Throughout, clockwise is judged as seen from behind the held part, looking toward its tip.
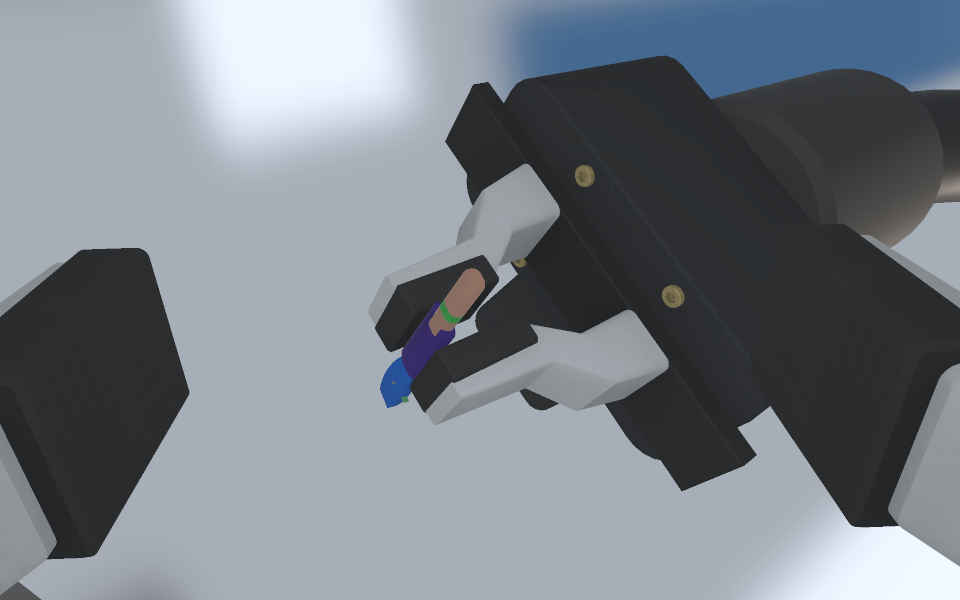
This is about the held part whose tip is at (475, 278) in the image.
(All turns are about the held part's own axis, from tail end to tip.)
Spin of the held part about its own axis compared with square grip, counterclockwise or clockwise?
Counterclockwise
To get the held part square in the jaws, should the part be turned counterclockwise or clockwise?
Clockwise
